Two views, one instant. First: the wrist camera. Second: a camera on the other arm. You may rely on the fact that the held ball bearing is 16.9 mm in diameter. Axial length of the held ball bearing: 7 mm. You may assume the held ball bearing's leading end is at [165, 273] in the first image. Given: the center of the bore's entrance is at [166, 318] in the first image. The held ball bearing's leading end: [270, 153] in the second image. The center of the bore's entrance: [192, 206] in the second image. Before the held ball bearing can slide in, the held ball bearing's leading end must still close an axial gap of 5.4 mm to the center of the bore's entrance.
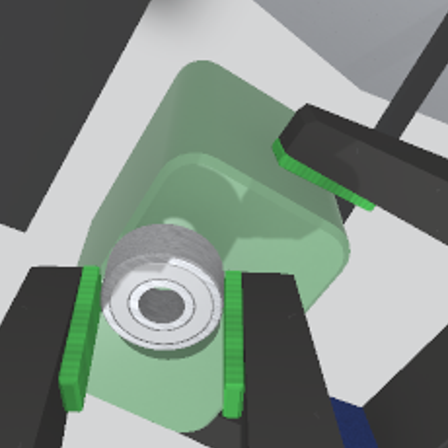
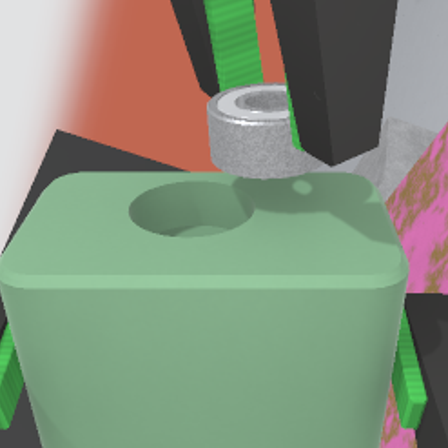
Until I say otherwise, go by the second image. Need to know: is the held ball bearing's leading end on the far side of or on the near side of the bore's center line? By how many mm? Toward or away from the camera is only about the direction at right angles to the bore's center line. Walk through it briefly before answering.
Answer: The second image: leading end at [270, 153], bore at [192, 206]
The first image: leading end at [165, 273], bore at [166, 318]
Let g be the gap along the axis, d the offset away from the second image's camera, and s the offset to the right in the second image
s ≈ 11.1 mm
In the second image it looks 7.0 mm out along the axis: 0.9 g + 0.43 d - 0.03 s = 7.0
In the first image it looks -0.9 mm across the axis (right is positive): -0.92 d + 0.38 s = -0.9
Solving: g = 5.5 mm, d = 5.6 mm
Answer: 5.6 mm to the far side
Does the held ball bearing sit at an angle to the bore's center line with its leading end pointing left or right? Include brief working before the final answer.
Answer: Leading end at [270, 153]
10 mm back along its center line: [268, 81]
If it were straight, that would be at [271, 81]
The difference has a component of 3.4 px left
At about 7.52 px/mm, that's 3.4 / 7.52 = 0.5 mm
Its back end leans asin(0.5 / 10) = 3° that way, so its leading end points right
Answer: Right
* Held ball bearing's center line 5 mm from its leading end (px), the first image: [162, 294]
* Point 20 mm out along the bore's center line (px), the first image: [156, 407]
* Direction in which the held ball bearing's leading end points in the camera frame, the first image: [0.03, -0.59, 0.81]
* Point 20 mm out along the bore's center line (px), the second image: [183, 55]
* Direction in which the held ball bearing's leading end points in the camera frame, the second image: [0.04, 0.81, 0.58]
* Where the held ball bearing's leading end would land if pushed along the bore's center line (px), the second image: [269, 188]
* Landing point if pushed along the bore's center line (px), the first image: [167, 253]
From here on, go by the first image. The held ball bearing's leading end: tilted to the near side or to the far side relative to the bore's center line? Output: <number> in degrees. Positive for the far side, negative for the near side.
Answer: -3
